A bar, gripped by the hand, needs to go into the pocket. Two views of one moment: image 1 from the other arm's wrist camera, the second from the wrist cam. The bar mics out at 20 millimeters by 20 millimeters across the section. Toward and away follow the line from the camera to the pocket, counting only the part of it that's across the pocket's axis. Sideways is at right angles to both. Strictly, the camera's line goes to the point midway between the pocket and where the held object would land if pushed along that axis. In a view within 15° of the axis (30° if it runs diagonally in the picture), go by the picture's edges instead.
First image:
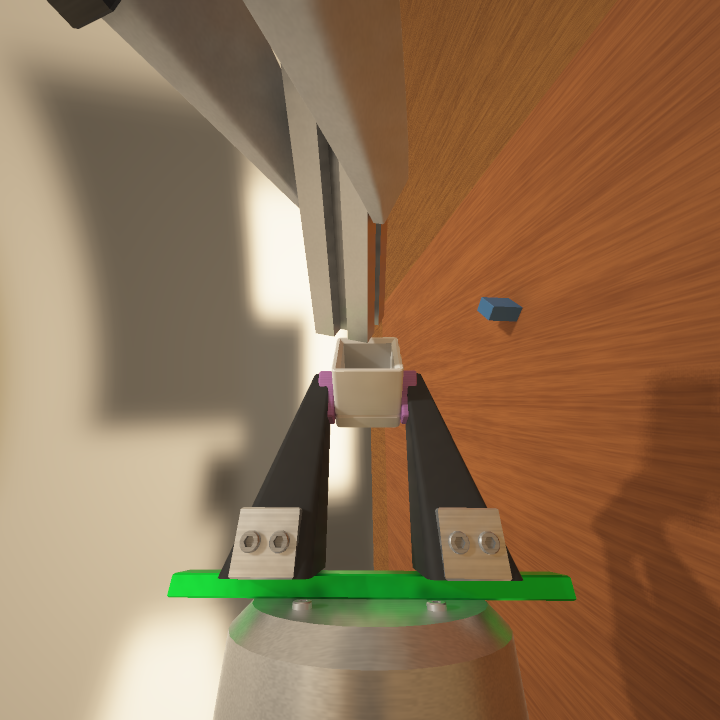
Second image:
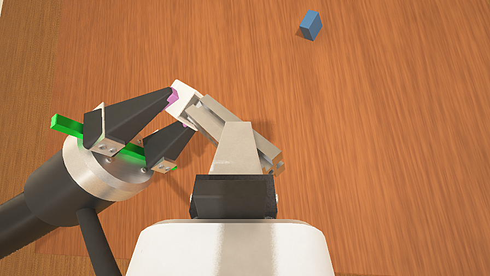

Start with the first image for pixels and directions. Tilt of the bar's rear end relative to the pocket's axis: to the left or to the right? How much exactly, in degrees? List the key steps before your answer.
Tip at (351, 324)
30 mm back along its center line: (347, 241)
If it were straight, that would be at (347, 239)
The difference has a component of 0.1 px to the right
At about 3.12 px/mm, that's 0.1 / 3.12 = 0.0 mm
Its rear end leans asin(0.0 / 30) = 0° that way
=> 0°
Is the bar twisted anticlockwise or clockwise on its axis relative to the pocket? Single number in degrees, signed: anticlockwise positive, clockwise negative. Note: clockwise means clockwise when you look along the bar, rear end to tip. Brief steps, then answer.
Across its tip, its midline runs from (327, 320) to (376, 328)
Matched to the pocket, that would run from (324, 324) to (377, 324)
So it's rolled about 19° clockwise
=> -19
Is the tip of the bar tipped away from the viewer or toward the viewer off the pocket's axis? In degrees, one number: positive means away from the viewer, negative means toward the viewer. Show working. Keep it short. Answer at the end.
Tip at (351, 324)
30 mm back along its center line: (347, 241)
If it were straight, that would be at (347, 239)
The difference has a component of 1.7 px toward the viewer
At about 0.57 px/mm, that's 1.7 / 0.57 = 3.0 mm
Its rear end leans asin(3.0 / 30) = 6° that way, so its tip points away from the viewer
=> 6
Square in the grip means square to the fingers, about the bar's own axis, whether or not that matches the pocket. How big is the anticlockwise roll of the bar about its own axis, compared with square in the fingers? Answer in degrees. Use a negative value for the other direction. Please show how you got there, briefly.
Across its tip, its midline runs from (327, 320) to (376, 328)
Square in the fingers, that would run from (331, 316) to (372, 332)
So it's rolled about 17° anticlockwise
=> 17
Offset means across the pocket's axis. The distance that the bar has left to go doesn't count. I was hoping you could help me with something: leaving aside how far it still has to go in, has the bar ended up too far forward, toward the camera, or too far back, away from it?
back
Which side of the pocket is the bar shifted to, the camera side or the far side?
The far side, 2.2 mm.
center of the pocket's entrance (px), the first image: (367, 352)
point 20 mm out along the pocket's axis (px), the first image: (367, 303)
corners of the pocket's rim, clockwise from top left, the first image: (343, 340), (391, 339), (395, 365), (339, 366)
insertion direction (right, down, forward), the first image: [0.02, 0.84, 0.54]
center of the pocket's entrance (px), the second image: (196, 111)
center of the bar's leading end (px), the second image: (201, 111)
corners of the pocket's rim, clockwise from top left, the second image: (195, 94), (211, 107), (197, 127), (180, 116)
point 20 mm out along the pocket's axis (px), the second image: (211, 122)
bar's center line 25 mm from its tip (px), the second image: (220, 128)
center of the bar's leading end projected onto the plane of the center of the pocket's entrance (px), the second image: (193, 106)
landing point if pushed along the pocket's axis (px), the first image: (352, 349)
